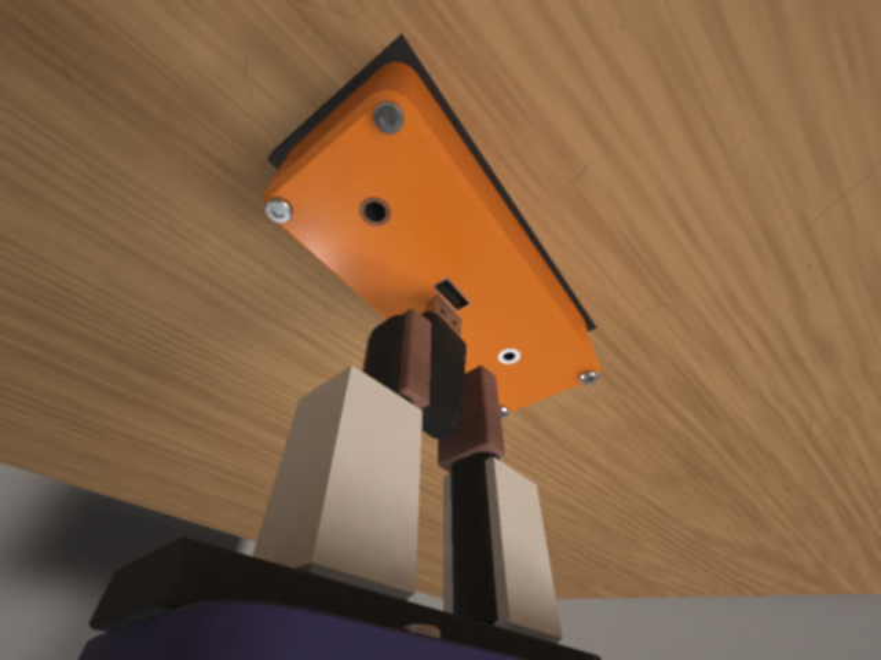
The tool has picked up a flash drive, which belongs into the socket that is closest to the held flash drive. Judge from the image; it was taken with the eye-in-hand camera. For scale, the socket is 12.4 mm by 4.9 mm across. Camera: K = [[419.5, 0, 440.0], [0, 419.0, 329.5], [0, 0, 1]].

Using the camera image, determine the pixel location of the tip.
(444, 310)
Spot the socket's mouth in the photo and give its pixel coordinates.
(452, 295)
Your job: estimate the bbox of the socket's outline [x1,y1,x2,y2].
[434, 278, 469, 310]
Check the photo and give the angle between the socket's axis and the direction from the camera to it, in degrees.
40
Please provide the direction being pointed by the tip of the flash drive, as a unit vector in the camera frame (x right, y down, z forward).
[0.10, -0.61, 0.79]
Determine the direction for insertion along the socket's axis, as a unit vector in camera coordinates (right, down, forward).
[0.00, -0.70, 0.71]
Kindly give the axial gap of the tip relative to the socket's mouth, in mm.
4.8
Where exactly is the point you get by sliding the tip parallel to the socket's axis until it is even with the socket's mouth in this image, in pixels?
(444, 300)
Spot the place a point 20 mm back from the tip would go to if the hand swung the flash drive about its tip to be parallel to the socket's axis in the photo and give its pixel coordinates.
(445, 358)
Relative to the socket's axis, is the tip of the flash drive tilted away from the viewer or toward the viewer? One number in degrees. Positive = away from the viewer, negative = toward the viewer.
7
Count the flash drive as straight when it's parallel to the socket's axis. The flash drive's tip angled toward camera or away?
away
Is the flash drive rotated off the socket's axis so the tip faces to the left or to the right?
right
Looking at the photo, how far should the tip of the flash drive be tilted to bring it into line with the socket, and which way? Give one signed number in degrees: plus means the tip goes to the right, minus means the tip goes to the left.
-5°
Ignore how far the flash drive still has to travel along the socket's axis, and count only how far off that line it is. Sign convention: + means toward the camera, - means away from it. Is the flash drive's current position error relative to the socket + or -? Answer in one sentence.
The error is -.
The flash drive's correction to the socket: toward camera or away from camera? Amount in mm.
Toward camera, 2.0 mm.
